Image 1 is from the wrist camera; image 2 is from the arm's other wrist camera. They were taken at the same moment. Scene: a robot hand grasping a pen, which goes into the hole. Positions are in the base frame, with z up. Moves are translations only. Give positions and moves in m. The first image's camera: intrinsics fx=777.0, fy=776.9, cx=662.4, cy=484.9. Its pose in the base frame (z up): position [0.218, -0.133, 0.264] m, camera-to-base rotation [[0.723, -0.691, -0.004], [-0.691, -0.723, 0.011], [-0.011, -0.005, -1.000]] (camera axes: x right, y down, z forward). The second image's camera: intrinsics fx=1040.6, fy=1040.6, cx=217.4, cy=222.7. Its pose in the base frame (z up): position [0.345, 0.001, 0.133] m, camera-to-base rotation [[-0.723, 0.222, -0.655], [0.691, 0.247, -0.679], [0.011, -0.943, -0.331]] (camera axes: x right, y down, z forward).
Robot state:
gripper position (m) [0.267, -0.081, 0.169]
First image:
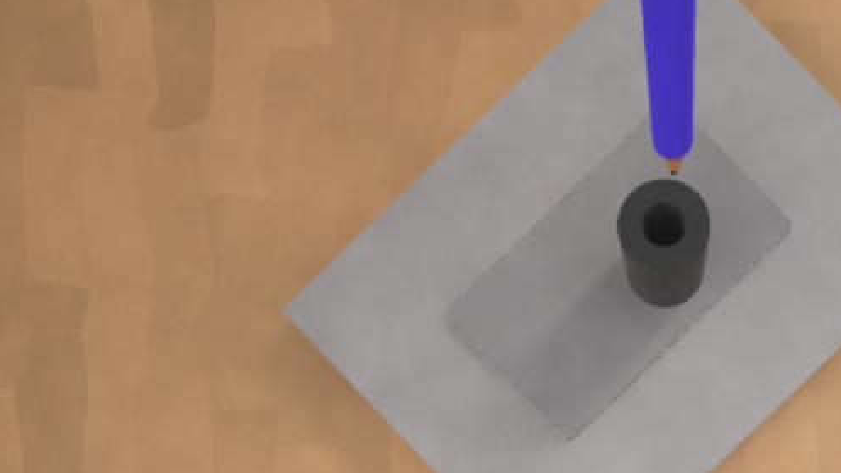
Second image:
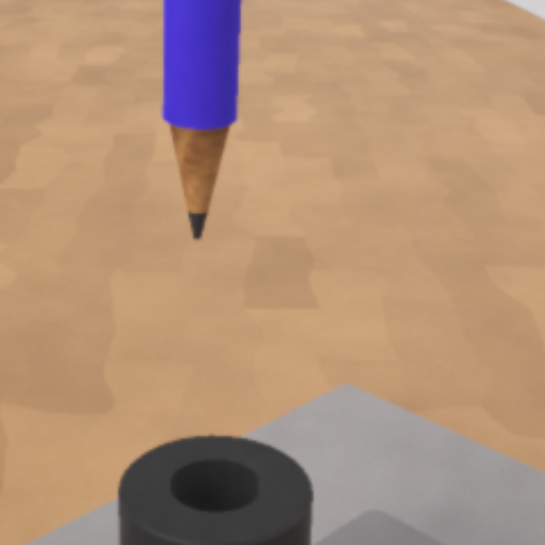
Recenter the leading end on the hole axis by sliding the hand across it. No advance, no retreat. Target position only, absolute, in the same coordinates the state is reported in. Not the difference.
[0.265, -0.079, 0.169]
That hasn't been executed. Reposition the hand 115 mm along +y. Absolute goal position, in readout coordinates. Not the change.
[0.267, 0.034, 0.169]
